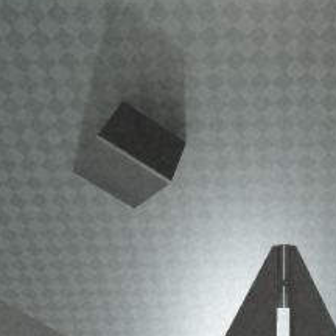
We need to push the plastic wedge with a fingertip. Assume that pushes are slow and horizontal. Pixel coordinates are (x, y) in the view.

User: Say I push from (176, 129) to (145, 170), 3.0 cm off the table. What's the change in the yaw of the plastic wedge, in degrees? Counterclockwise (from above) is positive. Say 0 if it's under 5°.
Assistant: -14

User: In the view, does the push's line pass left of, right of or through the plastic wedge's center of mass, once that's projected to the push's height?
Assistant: Right of it

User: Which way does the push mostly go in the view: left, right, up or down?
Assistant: down
